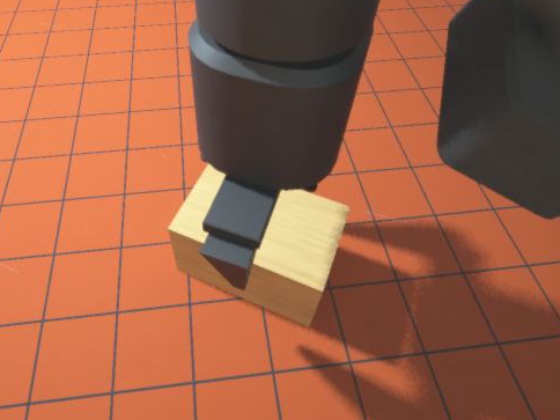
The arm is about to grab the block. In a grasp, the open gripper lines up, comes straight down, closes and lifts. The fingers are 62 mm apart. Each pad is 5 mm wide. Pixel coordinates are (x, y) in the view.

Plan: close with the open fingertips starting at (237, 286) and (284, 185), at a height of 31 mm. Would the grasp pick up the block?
Yes.
